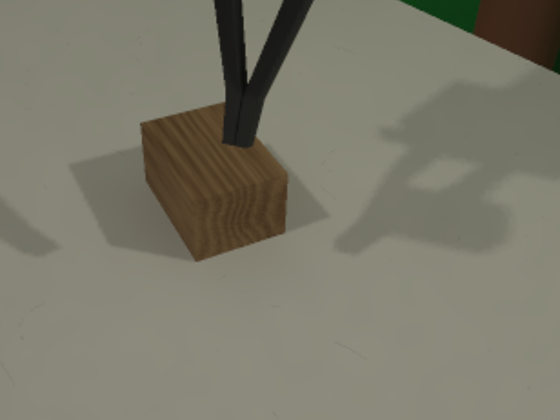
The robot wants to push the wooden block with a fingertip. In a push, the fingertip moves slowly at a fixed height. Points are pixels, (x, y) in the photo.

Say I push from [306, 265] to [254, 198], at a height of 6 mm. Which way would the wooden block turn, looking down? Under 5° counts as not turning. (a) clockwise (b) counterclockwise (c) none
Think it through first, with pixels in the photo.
In the photo, it goes mostly up.
The center of mass is at [212, 177]. Projected to the push's height, it's at [212, 199].
The push's line passes right of the center of mass.
Pushing up, right of the center of mass, turns it counterclockwise.
Answer: b
